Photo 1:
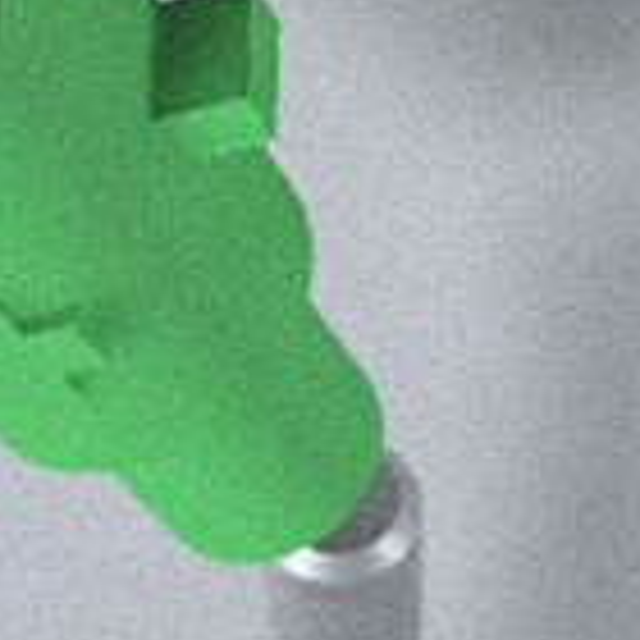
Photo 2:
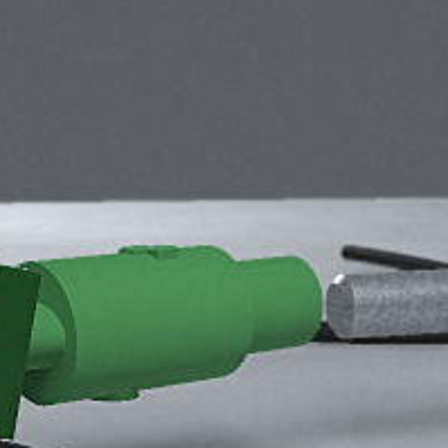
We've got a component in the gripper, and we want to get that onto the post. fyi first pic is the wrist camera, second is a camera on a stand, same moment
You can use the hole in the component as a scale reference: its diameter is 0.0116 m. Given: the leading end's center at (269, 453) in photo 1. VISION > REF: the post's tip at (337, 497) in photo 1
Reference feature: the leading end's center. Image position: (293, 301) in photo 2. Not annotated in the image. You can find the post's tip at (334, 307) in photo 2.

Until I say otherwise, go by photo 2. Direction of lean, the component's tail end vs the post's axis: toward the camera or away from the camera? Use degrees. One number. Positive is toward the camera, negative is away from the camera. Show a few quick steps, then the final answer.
If it were straight, the component would be seen about 68° from end-on
It's seen about 48° from end-on
Its tail end leans 68 - 48 = 20° toward the camera, so its leading end points away from the camera
=> +20

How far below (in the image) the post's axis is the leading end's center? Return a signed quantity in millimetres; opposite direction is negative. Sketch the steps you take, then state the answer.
Leading end at (293, 301), post at (334, 307)
Gap along the axis ≈ 9.3 mm
Pushed straight on, it lands at (343, 298)
Its miss has a component of 8.3 px up in the image
Scale that way ≈ 5.79 px/mm
Offset = 8.3 / 5.79 = 1.4 mm
=> -1.4

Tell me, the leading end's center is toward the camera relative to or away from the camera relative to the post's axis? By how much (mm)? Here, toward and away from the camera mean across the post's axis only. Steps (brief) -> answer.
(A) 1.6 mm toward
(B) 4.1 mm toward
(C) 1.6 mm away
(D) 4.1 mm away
Photo 2: leading end at (293, 301), post at (334, 307)
Photo 1: leading end at (269, 453), post at (337, 497)
Let g be the gap along the axis, d the offset away from photo 2's camera, and s the offset downward in photo 2
s ≈ -1.4 mm
In photo 2 it looks 7.0 mm out along the axis: 0.92 g + 0.39 d = 7.0
In photo 1 it looks -4.0 mm across the axis (right is positive): 1.0 d - 0.08 s = -4.0
Solving: g = 9.4 mm, d = -4.1 mm
=> B

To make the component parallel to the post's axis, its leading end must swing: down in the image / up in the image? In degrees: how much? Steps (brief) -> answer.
Leading end at (293, 301)
50 mm back along its center line: (48, 332)
If it were straight, that would be at (3, 317)
The difference has a component of 17.2 px down in the image
At about 6.48 px/mm, that's 17.2 / 6.48 = 2.7 mm
Its tail end leans asin(2.7 / 50) = 3° that way, so its leading end points up in the image
=> 3° down

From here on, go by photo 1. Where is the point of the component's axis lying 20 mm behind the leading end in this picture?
(121, 285)

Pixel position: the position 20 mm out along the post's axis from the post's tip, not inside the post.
(327, 333)

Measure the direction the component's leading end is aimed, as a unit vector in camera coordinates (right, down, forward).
[0.38, 0.44, 0.81]

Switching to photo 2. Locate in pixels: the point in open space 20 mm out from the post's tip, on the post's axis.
(226, 313)

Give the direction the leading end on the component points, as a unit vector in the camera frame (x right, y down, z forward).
[0.76, -0.16, 0.62]

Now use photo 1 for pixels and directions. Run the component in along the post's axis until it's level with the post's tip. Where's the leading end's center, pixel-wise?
(276, 524)

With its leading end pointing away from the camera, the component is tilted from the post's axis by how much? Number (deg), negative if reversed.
-2

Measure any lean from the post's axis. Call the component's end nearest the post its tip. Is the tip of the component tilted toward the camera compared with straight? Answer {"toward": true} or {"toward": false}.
{"toward": true}
